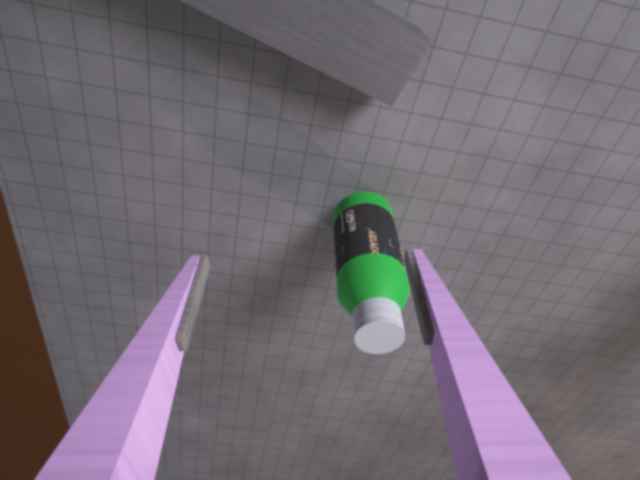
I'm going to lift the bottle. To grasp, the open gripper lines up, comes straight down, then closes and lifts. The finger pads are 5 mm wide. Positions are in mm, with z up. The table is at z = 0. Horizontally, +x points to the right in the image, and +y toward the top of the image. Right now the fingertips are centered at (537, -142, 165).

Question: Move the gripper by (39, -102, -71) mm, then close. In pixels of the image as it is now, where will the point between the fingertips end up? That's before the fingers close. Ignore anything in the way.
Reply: (378, 310)

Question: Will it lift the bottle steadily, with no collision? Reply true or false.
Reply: true
